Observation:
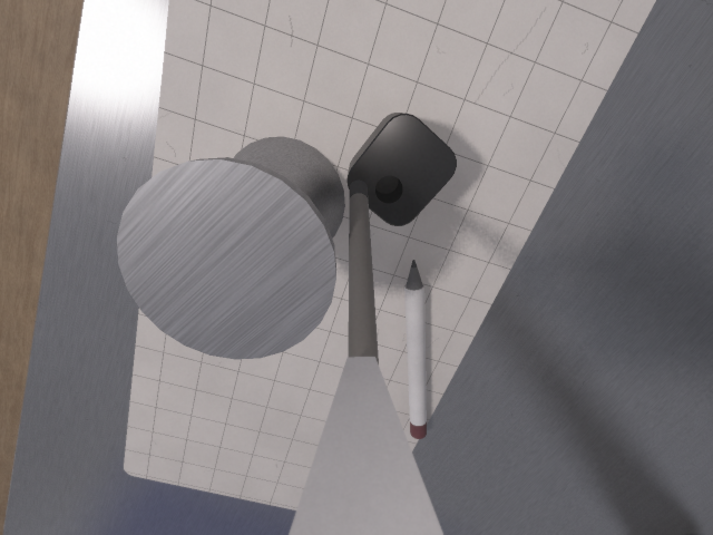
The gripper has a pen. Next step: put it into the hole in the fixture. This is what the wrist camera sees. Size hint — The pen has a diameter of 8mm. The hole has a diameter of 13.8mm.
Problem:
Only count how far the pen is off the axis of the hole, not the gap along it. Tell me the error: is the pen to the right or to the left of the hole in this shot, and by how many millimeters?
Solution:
To the left, 15 millimeters

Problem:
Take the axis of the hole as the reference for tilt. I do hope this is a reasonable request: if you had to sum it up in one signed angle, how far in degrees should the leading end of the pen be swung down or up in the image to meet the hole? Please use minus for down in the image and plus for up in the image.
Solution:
-19°

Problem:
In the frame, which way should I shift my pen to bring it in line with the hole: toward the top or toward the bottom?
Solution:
bottom
